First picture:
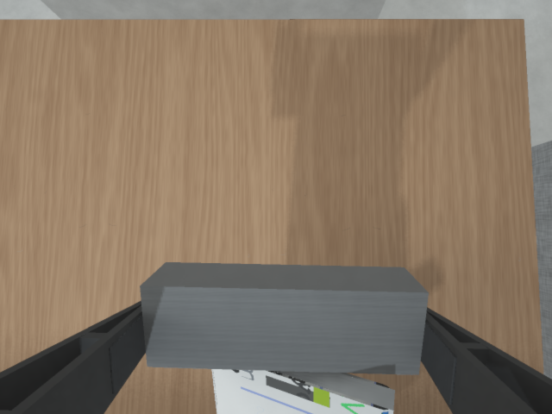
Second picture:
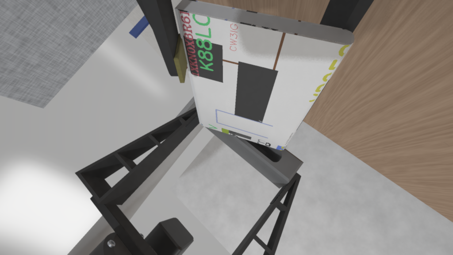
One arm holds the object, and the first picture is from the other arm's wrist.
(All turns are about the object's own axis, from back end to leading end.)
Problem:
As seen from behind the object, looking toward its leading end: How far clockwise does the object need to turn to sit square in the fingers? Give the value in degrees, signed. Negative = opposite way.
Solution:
-20
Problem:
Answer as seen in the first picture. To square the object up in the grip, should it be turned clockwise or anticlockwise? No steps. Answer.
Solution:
clockwise
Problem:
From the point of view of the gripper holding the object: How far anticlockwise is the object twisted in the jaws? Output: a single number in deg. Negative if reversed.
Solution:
-20
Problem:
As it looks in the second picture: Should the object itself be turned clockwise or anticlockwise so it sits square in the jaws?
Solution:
anticlockwise
